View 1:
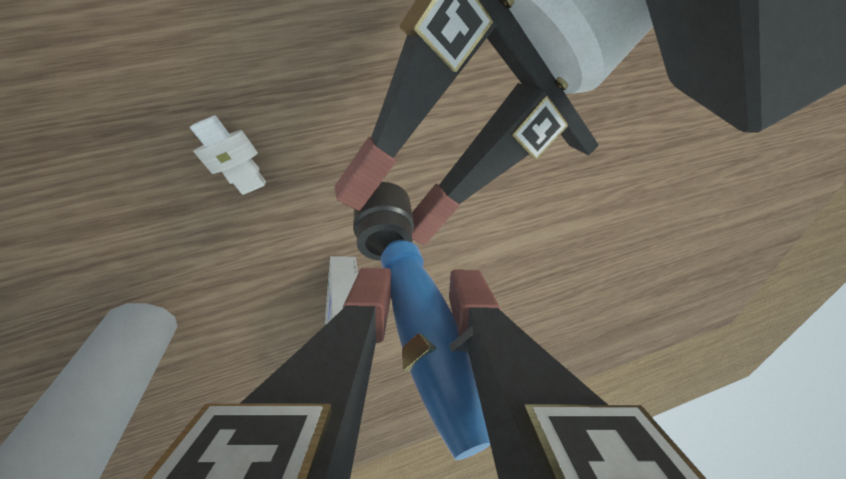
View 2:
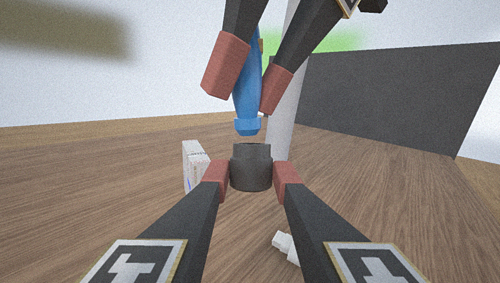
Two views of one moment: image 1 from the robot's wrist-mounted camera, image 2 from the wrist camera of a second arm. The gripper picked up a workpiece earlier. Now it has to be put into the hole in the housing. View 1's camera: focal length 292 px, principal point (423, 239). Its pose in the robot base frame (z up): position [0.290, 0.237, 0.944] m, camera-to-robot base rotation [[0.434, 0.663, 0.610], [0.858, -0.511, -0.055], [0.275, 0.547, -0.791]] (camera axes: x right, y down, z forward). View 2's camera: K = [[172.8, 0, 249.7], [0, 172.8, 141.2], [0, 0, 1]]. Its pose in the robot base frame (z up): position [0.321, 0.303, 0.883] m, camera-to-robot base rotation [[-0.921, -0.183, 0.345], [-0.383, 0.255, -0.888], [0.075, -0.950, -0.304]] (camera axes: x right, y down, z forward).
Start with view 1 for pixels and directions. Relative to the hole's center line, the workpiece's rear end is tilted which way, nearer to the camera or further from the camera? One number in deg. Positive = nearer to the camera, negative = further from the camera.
5

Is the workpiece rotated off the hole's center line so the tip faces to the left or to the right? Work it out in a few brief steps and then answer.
Tip at (397, 249)
50 mm back along its center line: (447, 383)
If it were straight, that would be at (412, 398)
The difference has a component of 35.3 px to the right
At about 3.94 px/mm, that's 35.3 / 3.94 = 9.0 mm
Its rear end leans asin(9.0 / 50) = 10° that way, so its tip points to the left
Answer: Left

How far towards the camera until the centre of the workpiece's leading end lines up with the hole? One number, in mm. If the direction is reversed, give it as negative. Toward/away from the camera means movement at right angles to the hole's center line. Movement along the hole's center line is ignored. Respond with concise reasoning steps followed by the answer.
View 1: tip at (397, 249), hole at (385, 243)
View 2: tip at (248, 134), hole at (251, 143)
Let g be the gap along the axis, d the offset away from view 1's camera, and s the offset to the right in view 1
s ≈ 4.6 mm
In view 1 it looks 2.6 mm out along the axis: 0.75 g + 0.66 d - 0.02 s = 2.6
In view 2 it looks 4.9 mm out along the axis: 1.0 g + 0.04 d - 0.04 s = 4.9
Solving: g = 5.2 mm, d = -1.8 mm
Answer: -1.8

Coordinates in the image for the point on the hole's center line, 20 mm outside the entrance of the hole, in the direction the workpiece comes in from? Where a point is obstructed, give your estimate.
(387, 287)

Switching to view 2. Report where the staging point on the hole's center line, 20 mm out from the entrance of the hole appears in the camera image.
(252, 107)

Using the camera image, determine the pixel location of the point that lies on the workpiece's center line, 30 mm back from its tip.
(245, 74)

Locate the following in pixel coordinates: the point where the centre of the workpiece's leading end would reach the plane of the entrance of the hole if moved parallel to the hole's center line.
(247, 144)

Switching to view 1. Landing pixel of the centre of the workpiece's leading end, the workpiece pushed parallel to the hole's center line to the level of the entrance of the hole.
(396, 239)
